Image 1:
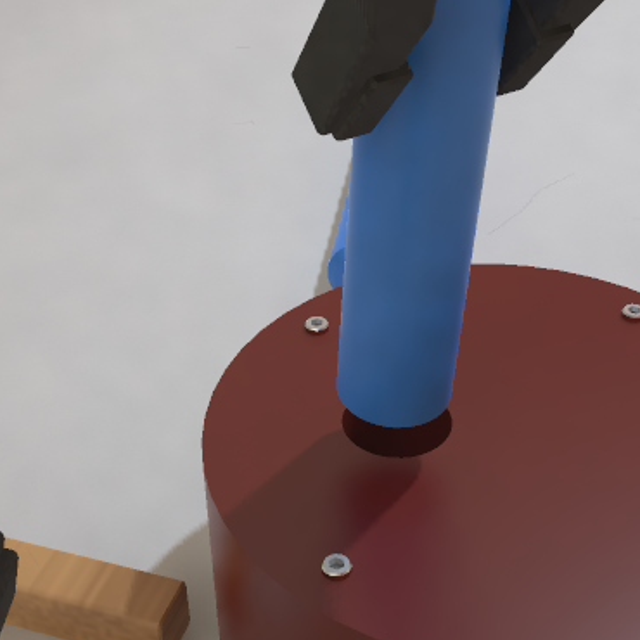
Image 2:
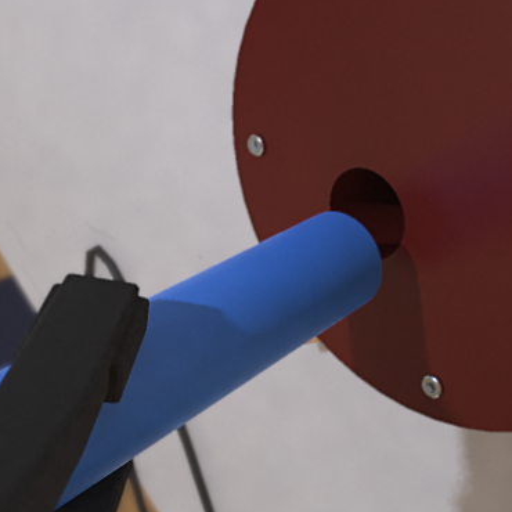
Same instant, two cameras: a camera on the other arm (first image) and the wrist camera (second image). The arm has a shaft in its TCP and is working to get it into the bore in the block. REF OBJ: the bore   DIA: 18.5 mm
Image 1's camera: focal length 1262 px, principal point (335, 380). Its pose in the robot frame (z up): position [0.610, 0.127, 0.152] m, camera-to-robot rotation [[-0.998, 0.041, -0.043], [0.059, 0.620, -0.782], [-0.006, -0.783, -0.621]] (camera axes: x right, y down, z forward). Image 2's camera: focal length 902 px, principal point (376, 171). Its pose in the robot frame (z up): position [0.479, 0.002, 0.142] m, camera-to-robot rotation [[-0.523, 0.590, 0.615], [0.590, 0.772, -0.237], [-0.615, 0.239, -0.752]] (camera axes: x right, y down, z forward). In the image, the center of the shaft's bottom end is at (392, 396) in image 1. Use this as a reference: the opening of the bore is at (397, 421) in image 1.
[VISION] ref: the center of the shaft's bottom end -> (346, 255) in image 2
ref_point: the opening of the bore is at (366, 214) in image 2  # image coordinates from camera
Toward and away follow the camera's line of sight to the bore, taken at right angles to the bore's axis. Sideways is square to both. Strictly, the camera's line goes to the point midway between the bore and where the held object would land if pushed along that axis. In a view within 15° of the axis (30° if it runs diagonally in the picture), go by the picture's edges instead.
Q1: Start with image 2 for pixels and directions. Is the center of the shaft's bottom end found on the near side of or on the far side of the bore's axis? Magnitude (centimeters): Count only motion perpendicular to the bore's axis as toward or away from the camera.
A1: near side, 0.02 cm
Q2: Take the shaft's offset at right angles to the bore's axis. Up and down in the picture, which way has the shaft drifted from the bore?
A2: Down
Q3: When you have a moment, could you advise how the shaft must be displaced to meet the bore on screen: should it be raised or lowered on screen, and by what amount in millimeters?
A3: Raised, 5.6 mm
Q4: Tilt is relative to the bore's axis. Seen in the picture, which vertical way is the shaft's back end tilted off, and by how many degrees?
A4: Down, 3°
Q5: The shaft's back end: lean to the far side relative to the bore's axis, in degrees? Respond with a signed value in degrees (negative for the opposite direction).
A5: -4
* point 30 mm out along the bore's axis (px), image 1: (401, 270)
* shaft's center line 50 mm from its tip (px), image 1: (422, 119)
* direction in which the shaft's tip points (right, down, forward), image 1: [-0.05, 0.74, 0.67]
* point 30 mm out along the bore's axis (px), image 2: (253, 263)
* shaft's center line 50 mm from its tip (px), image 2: (139, 374)
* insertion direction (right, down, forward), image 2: [0.61, -0.24, 0.75]
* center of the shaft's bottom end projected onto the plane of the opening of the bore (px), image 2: (378, 240)
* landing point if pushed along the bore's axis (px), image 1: (391, 442)
